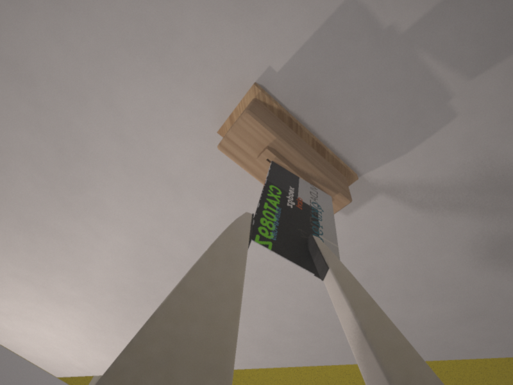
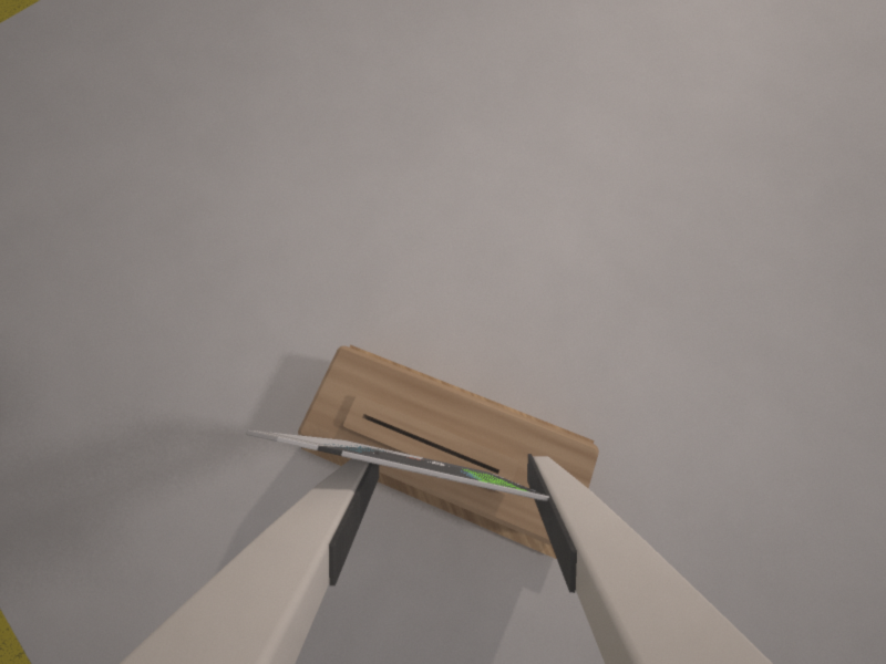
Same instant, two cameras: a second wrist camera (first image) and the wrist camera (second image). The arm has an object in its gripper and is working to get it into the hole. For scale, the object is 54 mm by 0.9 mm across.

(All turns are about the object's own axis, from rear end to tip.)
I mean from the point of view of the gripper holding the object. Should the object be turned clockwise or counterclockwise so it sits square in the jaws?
counterclockwise
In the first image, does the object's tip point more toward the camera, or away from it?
away
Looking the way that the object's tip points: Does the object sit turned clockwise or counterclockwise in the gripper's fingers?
clockwise
